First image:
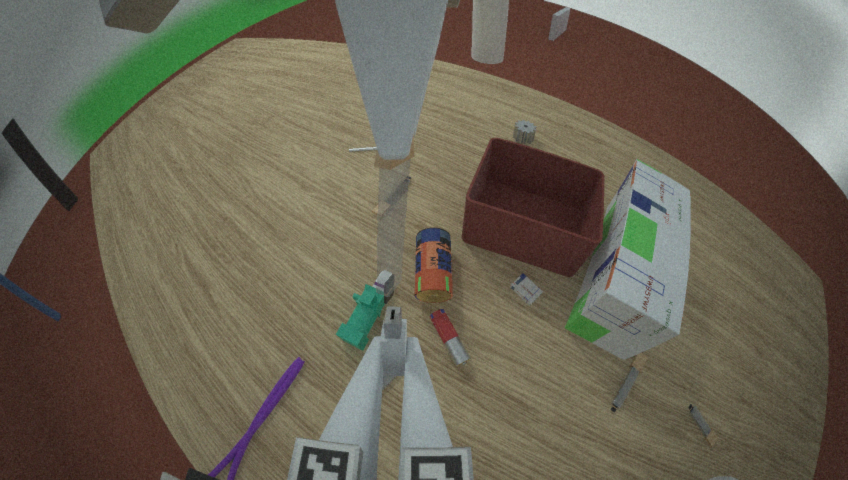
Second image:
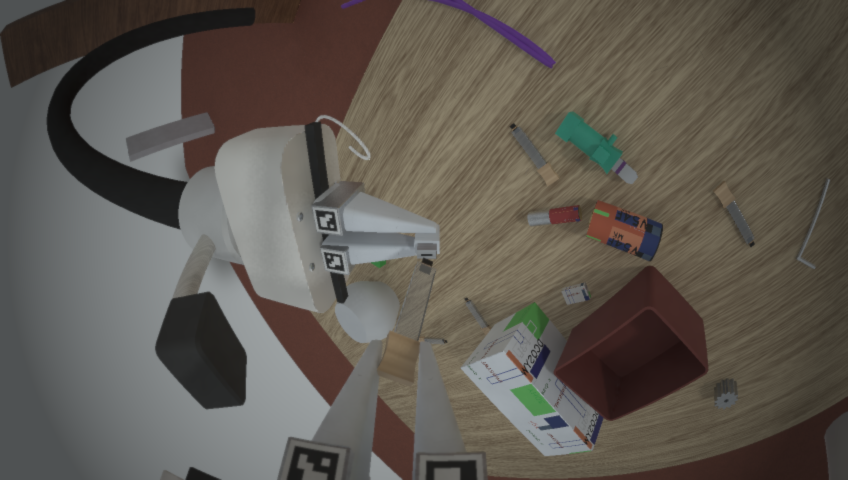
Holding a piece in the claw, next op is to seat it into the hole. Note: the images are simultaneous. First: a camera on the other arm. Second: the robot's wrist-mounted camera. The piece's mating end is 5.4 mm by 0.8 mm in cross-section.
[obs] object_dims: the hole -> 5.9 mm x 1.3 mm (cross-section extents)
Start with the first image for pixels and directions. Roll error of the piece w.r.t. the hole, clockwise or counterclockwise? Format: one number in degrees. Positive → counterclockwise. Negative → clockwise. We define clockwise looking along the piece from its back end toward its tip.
-22
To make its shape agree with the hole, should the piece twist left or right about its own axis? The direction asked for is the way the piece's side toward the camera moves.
Right
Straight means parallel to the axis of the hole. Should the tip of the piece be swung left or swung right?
It should be swung right.
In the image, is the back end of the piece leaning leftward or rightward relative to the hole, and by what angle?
Rightward, 4°
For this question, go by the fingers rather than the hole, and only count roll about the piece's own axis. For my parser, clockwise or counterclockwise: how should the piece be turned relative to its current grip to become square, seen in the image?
counterclockwise
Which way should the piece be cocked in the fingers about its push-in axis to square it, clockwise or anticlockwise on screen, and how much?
anticlockwise, 21°
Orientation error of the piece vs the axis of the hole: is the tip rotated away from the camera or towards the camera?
Away
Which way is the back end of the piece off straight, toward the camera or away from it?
Toward the camera, by 10°.
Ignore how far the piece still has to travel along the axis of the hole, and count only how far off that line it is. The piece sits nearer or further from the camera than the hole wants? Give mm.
Further, 0.8 mm.
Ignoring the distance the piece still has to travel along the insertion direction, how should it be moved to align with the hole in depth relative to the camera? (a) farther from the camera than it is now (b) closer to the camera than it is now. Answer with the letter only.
b
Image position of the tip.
[388, 299]
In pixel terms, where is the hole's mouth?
[392, 314]
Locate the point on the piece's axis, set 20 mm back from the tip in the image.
[390, 249]
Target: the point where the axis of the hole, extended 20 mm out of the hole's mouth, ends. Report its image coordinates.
[389, 261]
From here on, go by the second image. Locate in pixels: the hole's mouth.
[426, 254]
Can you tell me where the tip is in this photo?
[428, 259]
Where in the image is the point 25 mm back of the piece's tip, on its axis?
[417, 298]
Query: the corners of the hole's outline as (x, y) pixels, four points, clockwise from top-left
[421, 253], [432, 253], [432, 256], [421, 255]
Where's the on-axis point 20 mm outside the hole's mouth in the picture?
[426, 280]
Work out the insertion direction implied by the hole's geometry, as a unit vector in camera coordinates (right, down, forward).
[0.03, -0.54, 0.84]
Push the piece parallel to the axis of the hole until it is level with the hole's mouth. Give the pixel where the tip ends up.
[428, 253]
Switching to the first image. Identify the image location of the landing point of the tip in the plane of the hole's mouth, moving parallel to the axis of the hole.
[389, 313]
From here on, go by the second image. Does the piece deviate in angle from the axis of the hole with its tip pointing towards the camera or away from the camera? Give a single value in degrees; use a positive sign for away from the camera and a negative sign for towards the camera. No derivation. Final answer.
-6
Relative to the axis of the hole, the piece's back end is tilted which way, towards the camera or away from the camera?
Away
